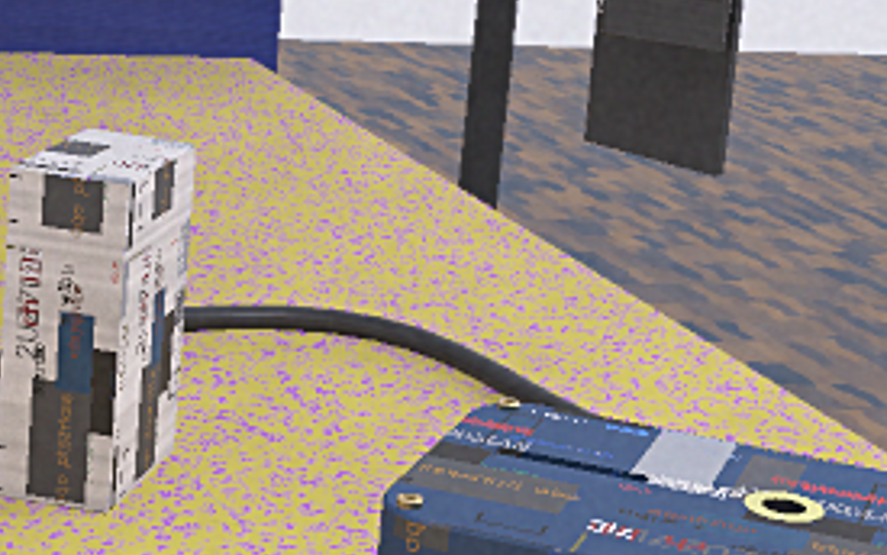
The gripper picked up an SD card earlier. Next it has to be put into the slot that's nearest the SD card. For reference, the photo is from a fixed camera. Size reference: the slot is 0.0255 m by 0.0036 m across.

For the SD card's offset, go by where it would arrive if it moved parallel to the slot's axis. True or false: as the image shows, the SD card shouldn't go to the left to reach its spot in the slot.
False
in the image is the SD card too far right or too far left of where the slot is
too far right
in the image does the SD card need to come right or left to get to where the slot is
left
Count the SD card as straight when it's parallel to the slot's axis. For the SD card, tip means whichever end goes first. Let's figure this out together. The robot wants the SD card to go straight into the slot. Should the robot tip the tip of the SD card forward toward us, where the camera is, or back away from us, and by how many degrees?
Forward toward us, 5 degrees.
